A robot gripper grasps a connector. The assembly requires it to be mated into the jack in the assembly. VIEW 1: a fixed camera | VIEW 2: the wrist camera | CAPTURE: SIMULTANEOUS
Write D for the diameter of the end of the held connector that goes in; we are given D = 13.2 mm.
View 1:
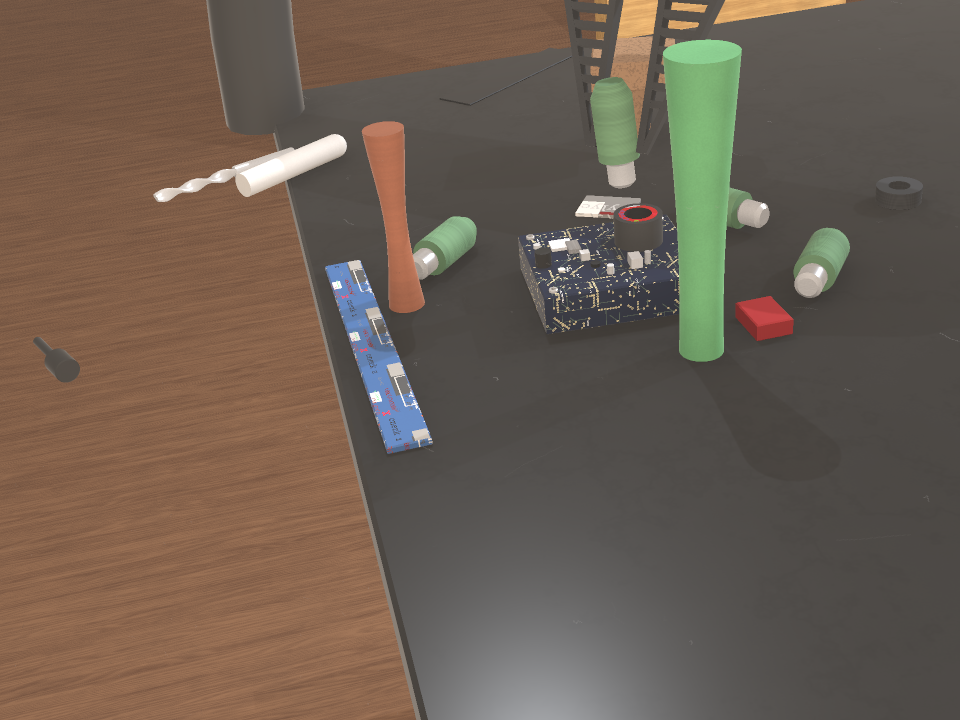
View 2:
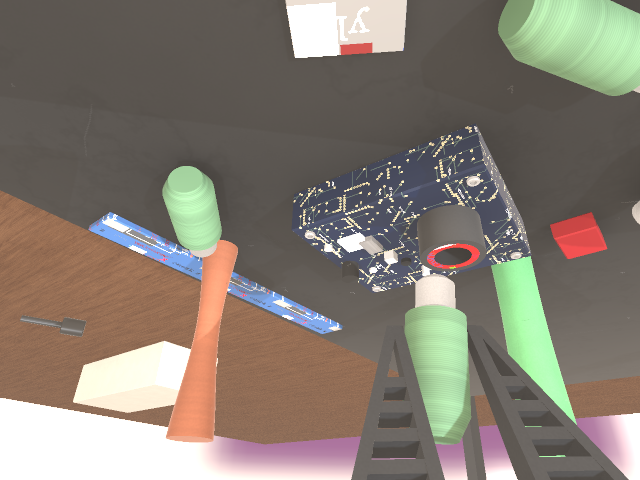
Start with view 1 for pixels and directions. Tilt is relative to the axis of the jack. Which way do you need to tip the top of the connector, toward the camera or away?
toward
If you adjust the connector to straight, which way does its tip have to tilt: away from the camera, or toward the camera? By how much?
Away from the camera, 2 degrees
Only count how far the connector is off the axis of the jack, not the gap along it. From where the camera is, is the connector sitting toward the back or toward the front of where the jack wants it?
back
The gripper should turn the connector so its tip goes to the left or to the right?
So the tip goes to the left.
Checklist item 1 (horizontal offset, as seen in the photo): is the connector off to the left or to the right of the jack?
Left
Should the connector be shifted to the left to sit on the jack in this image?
No
